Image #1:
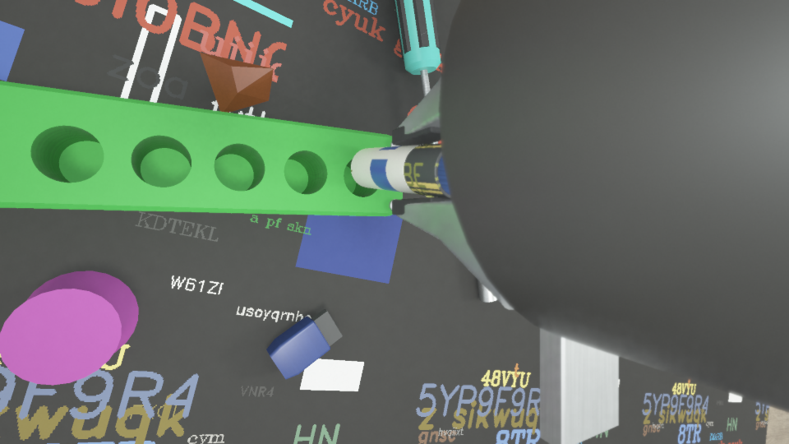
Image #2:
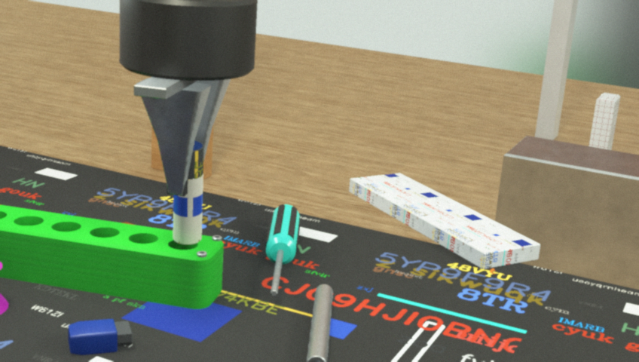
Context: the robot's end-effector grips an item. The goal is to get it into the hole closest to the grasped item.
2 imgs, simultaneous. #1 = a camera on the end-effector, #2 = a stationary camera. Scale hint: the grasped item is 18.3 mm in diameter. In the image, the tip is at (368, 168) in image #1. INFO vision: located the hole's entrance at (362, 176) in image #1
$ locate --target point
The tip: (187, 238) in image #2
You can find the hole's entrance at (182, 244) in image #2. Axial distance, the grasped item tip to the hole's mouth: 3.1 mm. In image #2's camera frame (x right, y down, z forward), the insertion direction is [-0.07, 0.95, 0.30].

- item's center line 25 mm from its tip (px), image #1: (395, 168)
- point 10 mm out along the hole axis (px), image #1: (371, 174)
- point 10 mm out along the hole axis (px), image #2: (183, 229)
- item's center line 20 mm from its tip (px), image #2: (187, 210)
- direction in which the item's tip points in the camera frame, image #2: [-0.08, 0.91, 0.41]
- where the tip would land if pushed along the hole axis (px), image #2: (187, 242)
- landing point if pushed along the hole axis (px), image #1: (365, 168)
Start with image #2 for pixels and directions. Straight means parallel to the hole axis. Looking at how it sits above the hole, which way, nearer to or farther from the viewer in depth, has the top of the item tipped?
Toward the viewer
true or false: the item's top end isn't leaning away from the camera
true
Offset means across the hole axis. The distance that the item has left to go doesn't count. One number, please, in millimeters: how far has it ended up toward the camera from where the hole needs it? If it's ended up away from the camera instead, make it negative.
-3.2 mm
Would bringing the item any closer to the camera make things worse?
No
